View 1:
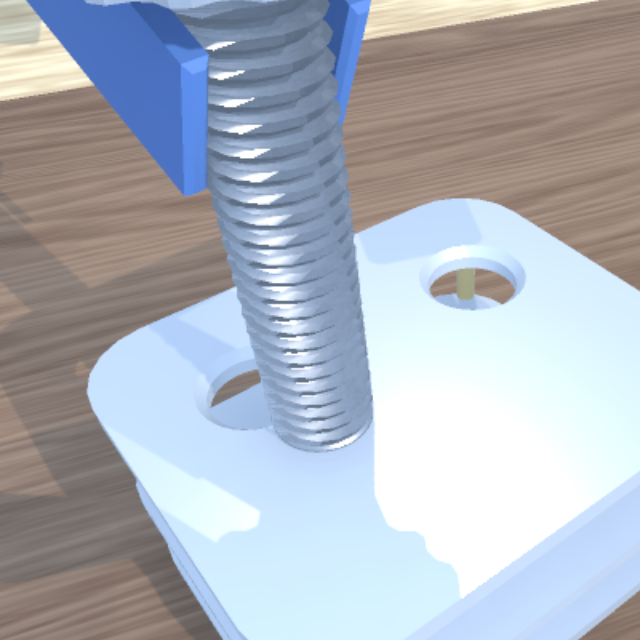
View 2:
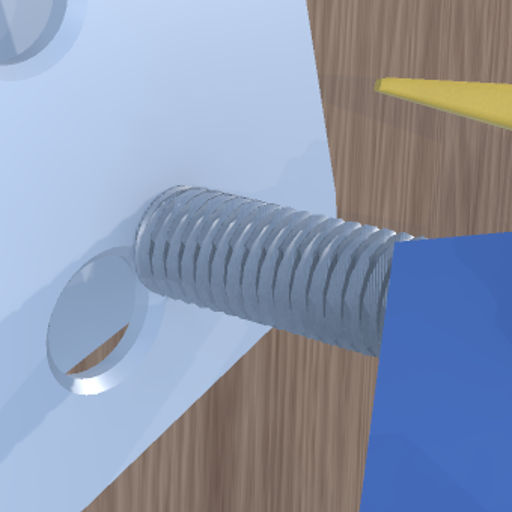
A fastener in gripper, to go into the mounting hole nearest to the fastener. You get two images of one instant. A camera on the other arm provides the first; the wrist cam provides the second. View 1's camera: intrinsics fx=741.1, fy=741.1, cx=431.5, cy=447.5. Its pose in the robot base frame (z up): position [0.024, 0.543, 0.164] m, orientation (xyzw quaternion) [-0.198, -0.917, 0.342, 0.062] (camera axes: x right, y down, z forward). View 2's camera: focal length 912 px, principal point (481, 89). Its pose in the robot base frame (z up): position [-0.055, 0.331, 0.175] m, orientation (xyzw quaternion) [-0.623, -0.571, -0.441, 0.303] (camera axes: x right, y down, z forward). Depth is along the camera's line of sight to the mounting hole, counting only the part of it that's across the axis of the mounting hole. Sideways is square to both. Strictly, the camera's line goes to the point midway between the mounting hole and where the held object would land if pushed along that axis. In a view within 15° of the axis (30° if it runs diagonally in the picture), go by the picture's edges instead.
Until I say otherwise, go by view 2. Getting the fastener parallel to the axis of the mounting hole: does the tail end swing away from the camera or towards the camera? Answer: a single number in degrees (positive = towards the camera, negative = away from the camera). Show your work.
Tip at (173, 238)
30 mm back along its center line: (311, 274)
If it were straight, that would be at (311, 274)
The difference has a component of 0.1 px towards the camera
At about 3.4 px/mm, that's 0.1 / 3.4 = 0.0 mm
Its tail end leans asin(0.0 / 30) = 0° that way
So: 0
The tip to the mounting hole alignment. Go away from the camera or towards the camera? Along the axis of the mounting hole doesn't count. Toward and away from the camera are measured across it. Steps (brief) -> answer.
View 2: tip at (173, 238), mounting hole at (110, 319)
View 1: tip at (323, 416), mounting hole at (255, 384)
Let g be the gap along the axis, d the offset away from view 2's camera, and s the offset downward in view 2
s ≈ -15.7 mm
In view 2 it looks 4.2 mm out along the axis: 0.73 g + 0.68 d + 0.04 s = 4.2
In view 1 it looks -8.9 mm out along the axis: 0.74 g - 0.6 d + 0.31 s = -8.9
Solving: g = 0.2 mm, d = 6.9 mm
So: Towards
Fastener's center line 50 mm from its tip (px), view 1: (277, 173)
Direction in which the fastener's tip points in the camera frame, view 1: [0.02, 0.65, 0.76]
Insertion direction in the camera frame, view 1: [0.02, 0.65, 0.76]
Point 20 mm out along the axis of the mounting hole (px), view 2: (202, 349)
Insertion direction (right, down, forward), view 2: [-0.89, -0.13, 0.43]
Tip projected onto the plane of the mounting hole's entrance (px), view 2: (172, 237)
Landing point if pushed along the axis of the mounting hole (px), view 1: (324, 416)
